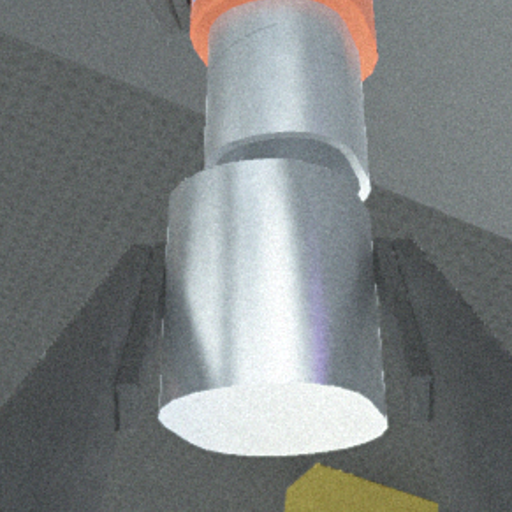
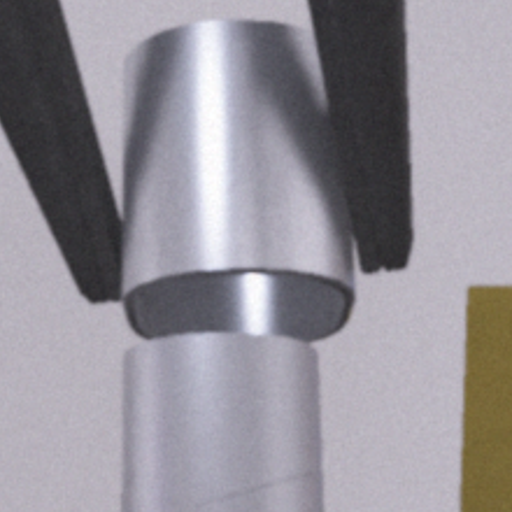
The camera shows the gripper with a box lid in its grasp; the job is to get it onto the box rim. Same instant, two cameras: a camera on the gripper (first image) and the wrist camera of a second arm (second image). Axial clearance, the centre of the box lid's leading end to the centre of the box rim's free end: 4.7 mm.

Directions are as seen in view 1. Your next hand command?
Shift the box lid 2 mm to the right and 1 mm further from the camera. Then push it straight on.

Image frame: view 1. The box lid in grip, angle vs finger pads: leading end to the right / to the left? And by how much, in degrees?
0 deg

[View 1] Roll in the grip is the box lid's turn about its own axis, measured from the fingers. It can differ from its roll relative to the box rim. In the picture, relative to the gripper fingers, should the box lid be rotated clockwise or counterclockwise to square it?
It should be rotated clockwise.

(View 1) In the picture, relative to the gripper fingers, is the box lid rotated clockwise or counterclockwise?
It's rotated counterclockwise.

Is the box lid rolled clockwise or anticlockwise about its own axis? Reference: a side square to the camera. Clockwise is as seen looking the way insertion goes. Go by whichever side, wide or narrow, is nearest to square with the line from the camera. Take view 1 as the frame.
anticlockwise

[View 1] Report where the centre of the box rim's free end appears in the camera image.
(289,180)

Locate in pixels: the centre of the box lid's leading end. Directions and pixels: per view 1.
(272,213)

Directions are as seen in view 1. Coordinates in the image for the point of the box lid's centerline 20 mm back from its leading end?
(275,380)

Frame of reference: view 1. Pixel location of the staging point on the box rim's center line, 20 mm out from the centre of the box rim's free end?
(293,339)

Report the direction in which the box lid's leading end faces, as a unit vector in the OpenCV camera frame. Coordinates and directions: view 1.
[-0.04, -0.81, 0.59]

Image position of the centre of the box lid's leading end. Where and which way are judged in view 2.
(239,315)

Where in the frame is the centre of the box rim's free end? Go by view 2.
(220,366)

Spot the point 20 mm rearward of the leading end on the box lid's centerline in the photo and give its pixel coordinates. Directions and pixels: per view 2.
(234,126)

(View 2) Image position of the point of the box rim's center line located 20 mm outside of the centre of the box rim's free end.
(218,175)

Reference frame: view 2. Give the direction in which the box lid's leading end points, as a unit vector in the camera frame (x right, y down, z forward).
[0.02, 0.96, -0.28]

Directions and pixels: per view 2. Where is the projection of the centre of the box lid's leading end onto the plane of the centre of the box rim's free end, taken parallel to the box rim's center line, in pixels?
(239,362)

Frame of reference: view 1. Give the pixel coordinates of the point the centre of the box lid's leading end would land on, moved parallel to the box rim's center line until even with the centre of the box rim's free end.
(271,177)

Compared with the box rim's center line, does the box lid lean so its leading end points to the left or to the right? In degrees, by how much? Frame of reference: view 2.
0 deg
